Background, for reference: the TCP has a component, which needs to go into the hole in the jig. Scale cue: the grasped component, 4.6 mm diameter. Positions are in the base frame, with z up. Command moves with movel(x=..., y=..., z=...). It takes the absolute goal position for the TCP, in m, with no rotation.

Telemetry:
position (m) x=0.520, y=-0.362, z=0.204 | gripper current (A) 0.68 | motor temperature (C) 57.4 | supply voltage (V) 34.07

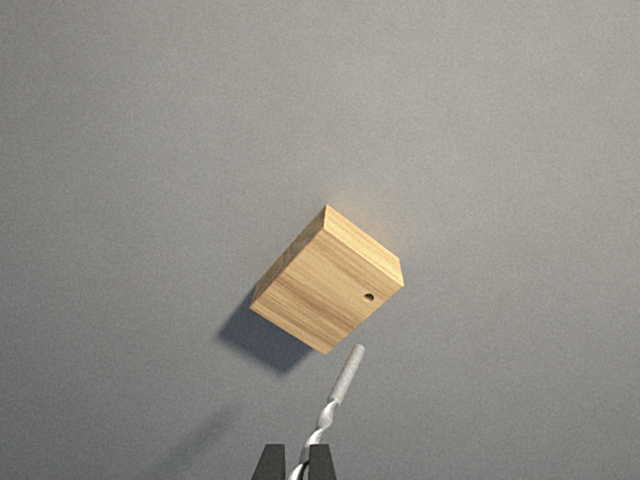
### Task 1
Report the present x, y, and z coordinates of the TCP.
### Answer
x=0.520, y=-0.362, z=0.204

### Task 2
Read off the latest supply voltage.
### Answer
34.07 V

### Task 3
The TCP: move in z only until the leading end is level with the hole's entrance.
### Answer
movel(x=0.520, y=-0.362, z=0.165)

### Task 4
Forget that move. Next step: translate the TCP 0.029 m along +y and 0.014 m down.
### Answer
movel(x=0.520, y=-0.333, z=0.190)
